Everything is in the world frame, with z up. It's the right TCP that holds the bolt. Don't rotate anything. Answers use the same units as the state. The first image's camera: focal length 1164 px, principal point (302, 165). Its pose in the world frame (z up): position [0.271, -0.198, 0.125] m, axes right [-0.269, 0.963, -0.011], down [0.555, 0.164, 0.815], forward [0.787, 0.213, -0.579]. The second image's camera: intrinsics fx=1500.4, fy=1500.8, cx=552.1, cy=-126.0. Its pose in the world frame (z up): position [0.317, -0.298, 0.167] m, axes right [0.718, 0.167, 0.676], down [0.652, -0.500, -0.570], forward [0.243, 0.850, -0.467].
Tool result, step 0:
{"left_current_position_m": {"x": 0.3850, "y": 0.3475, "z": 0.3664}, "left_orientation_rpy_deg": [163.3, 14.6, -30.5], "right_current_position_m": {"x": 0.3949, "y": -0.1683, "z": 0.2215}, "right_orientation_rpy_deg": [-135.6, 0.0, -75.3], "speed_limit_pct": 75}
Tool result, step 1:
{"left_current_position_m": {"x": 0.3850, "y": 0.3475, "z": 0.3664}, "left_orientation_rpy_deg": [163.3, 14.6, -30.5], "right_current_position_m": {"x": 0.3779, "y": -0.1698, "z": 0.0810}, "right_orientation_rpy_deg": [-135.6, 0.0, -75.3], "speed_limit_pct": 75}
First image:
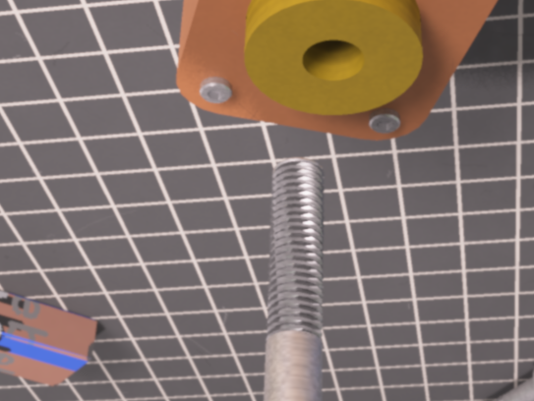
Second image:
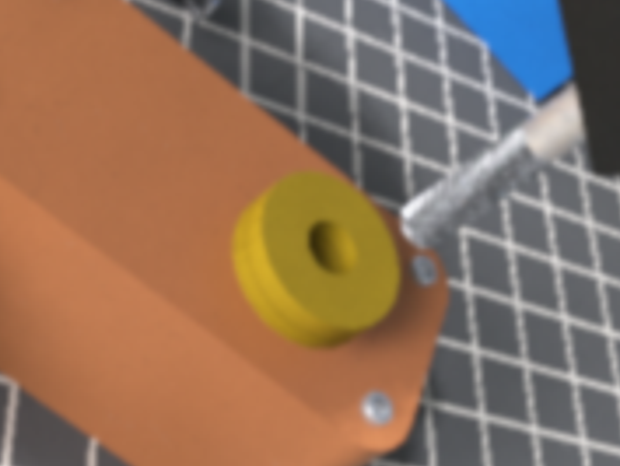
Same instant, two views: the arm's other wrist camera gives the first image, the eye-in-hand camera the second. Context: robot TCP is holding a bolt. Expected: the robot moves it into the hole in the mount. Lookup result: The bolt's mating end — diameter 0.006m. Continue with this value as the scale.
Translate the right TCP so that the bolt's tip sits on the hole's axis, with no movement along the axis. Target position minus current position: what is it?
{"x": -0.0033, "y": 0.0032, "z": 0.0000}
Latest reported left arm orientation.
[163.3, 14.6, -30.5]
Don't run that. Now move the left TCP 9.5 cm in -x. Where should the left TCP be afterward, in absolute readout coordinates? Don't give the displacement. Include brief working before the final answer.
Now at {"x": 0.3850, "y": 0.3475, "z": 0.3664}
Move by {"x": -0.0950, "y": 0.0000, "z": 0.0000}
x: 0.3850 - 0.0950 = 0.2900
y: 0.3475 + 0.0000 = 0.3475
z: 0.3664 + 0.0000 = 0.3664
Answer: {"x": 0.2900, "y": 0.3475, "z": 0.3664}
